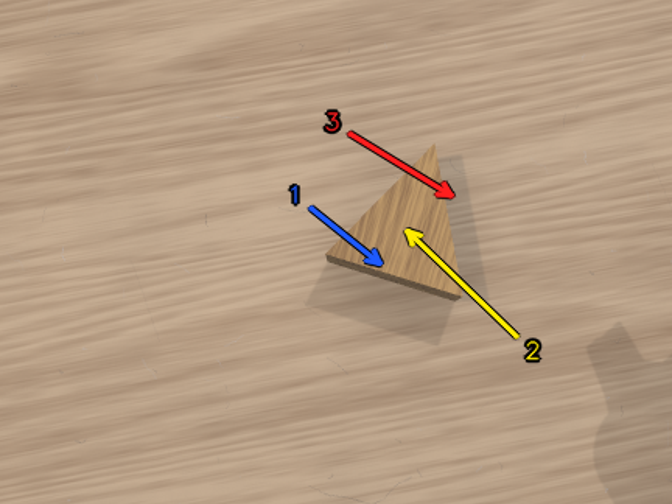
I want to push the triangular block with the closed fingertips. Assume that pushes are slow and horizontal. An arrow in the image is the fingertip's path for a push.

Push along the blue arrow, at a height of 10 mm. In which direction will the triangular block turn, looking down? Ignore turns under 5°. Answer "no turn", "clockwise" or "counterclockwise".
counterclockwise
